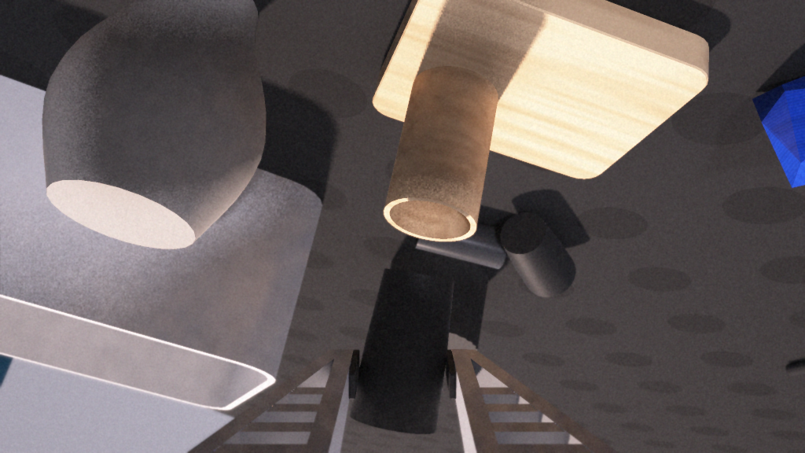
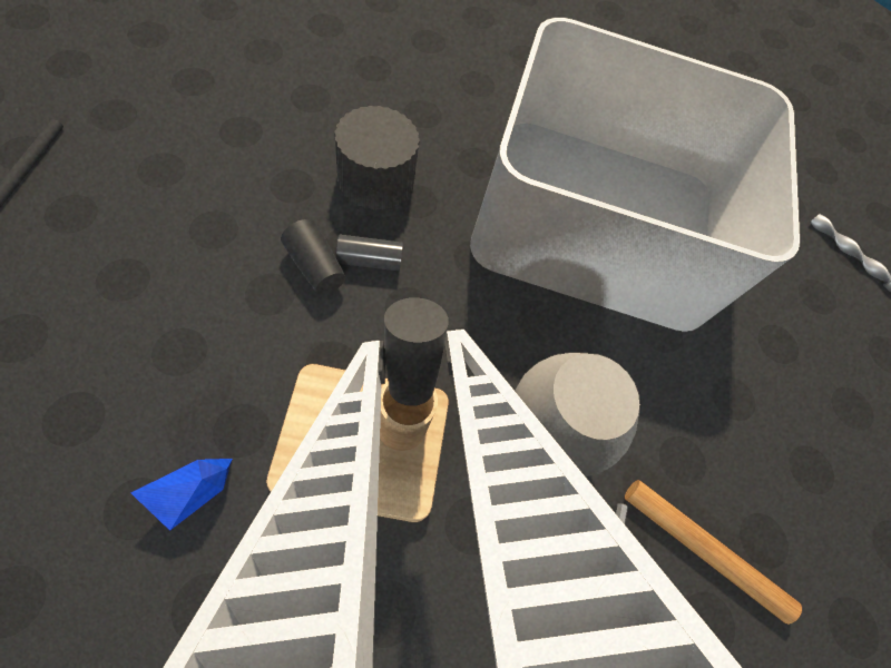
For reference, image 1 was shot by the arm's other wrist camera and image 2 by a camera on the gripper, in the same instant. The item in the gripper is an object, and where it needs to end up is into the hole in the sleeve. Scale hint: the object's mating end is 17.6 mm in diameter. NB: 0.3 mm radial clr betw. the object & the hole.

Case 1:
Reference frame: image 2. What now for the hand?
Tilt the object's tail end 6 degrees right and 19 degrees closer to the camera, pivoting on its tip. Then slide it straight in.
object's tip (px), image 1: [419, 274]
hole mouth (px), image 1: [429, 220]
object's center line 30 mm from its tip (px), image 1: [394, 415]
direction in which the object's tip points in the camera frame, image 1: [0.18, -0.98, 0.09]
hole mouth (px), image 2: [408, 400]
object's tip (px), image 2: [411, 387]
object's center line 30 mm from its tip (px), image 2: [416, 322]
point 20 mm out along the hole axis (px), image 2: [413, 381]
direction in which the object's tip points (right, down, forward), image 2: [-0.09, 0.70, 0.71]
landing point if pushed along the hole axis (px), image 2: [408, 399]
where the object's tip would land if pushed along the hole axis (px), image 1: [429, 221]
